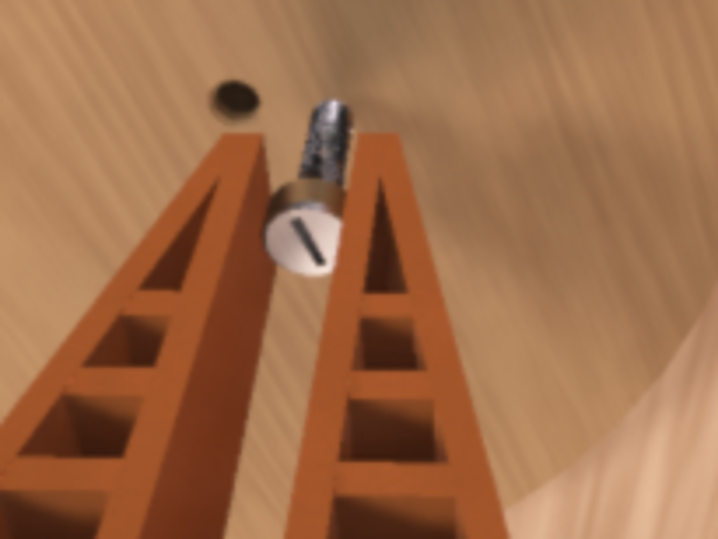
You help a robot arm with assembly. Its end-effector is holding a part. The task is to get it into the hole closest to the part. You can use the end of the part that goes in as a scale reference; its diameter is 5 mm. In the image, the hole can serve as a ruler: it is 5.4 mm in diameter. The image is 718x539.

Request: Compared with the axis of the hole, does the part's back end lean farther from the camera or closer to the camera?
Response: farther

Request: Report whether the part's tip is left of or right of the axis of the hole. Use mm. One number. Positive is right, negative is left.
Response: 10.9

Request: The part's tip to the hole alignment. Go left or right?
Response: left

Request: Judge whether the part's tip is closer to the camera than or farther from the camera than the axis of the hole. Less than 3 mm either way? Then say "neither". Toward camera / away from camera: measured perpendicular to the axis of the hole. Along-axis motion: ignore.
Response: closer

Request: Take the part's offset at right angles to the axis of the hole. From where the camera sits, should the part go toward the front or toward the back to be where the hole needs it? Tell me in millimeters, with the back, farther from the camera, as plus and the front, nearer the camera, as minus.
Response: +4.1 mm
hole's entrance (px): (236, 103)
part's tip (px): (333, 116)
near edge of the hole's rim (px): (241, 84)
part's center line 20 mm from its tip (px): (311, 230)
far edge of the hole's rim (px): (231, 122)
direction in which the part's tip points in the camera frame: [0.04, -0.62, 0.79]

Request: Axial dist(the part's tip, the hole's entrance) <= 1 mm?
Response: no
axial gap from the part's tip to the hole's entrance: 3.3 mm
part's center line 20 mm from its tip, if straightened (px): (309, 221)
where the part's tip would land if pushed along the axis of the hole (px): (336, 102)
